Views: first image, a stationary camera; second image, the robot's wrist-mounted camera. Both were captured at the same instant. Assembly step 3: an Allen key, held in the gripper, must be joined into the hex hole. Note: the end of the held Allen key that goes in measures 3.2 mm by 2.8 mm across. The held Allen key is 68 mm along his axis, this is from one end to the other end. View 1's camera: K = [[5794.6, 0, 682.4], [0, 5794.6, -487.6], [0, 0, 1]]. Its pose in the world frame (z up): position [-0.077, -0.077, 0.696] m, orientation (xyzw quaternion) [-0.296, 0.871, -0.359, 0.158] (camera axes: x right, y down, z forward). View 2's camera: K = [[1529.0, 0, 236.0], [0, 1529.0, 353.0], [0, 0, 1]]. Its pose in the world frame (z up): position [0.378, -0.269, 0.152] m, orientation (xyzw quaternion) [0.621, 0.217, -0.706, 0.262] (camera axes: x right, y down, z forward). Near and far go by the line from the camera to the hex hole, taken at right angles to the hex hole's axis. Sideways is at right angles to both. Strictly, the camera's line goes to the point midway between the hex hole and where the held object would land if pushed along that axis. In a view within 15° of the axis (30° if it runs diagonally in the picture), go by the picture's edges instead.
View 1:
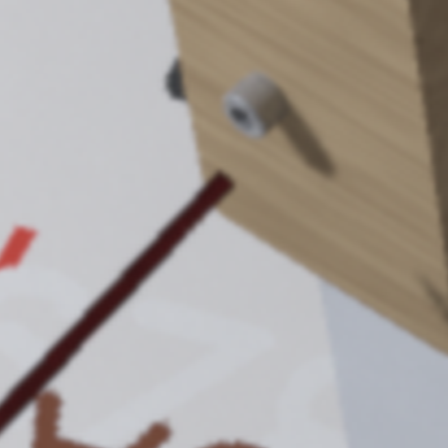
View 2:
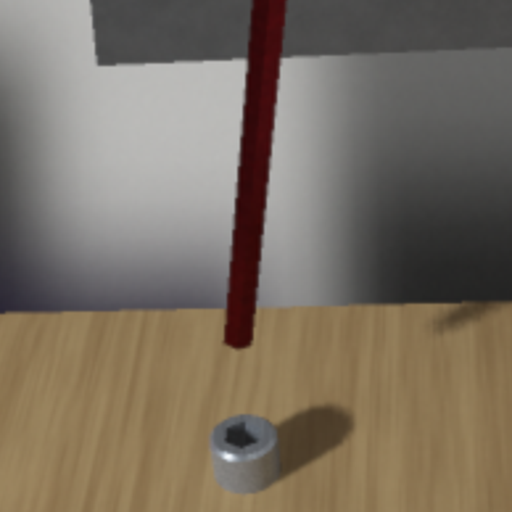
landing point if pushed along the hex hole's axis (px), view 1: (271, 136)

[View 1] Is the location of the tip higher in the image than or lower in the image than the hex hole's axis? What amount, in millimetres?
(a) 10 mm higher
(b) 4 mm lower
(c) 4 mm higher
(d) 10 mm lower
b

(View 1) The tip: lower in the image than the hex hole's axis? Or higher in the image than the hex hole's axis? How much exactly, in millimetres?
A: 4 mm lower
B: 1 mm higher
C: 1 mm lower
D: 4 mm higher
A
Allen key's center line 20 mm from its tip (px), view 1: (111, 300)

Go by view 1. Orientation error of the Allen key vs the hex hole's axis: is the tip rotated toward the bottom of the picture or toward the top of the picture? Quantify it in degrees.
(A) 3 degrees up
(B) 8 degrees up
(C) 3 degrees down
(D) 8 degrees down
A
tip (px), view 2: (238, 340)
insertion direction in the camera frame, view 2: [0.10, 0.77, 0.63]

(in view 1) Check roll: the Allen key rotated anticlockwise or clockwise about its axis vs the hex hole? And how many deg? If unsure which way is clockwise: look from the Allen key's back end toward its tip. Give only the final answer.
anticlockwise, 2 degrees
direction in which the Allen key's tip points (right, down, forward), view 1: [0.64, -0.67, 0.38]

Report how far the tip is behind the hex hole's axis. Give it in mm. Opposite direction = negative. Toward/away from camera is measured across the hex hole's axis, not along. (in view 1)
-3

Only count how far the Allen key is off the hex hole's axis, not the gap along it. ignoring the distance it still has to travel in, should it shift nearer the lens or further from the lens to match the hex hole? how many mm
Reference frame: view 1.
further from the lens, 3 mm
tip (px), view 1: (226, 178)

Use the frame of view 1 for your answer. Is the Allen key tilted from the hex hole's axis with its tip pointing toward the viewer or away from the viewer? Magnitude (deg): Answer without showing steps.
toward, 10 degrees
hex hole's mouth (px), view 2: (242, 434)
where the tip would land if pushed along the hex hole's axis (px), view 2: (245, 401)
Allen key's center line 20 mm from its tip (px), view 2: (253, 172)
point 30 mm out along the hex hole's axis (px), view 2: (208, 175)
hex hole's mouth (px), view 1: (241, 118)
